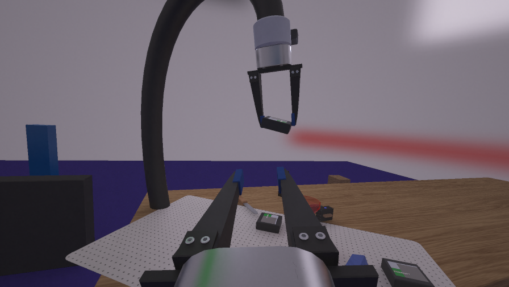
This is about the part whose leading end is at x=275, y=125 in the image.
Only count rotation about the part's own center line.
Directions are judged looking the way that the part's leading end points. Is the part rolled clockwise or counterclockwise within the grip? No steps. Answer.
Counterclockwise

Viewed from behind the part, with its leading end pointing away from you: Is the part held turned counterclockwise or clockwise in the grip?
Counterclockwise

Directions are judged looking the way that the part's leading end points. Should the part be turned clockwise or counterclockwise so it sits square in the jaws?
Clockwise

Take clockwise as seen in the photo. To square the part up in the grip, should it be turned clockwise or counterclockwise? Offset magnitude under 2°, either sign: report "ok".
Counterclockwise
